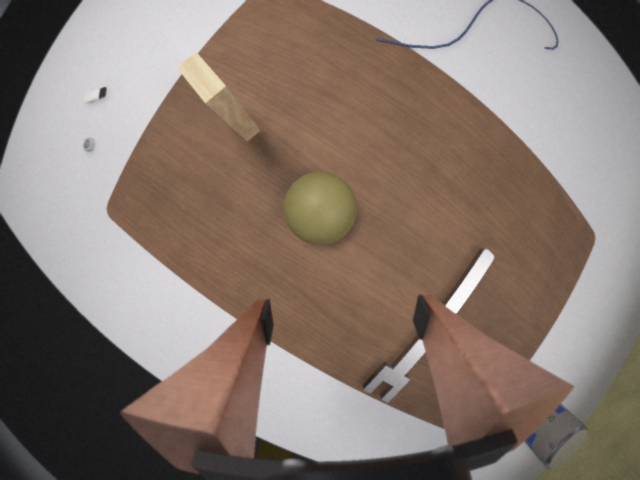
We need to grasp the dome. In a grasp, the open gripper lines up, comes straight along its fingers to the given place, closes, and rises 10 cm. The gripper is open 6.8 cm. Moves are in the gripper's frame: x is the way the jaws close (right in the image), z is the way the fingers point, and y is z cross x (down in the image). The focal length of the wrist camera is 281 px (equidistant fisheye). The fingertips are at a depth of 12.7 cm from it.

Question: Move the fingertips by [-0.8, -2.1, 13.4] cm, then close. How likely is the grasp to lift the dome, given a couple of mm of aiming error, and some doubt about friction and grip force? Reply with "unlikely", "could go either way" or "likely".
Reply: could go either way

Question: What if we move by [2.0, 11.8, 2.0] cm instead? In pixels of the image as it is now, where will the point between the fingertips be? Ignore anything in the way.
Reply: [362, 402]

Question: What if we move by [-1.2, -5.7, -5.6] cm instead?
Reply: [313, 274]

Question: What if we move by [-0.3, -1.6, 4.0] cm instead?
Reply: [334, 242]

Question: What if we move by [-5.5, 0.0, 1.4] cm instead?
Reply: [237, 293]

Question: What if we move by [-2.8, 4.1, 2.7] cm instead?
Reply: [295, 334]

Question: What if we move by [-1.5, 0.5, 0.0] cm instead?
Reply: [312, 320]

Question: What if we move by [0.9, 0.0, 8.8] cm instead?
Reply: [347, 232]

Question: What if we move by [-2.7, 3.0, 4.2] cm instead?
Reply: [296, 305]
